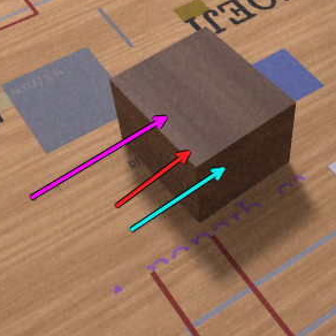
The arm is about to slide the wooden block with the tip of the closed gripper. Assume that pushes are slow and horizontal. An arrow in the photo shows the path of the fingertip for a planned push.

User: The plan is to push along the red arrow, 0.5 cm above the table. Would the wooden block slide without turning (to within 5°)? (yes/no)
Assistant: yes
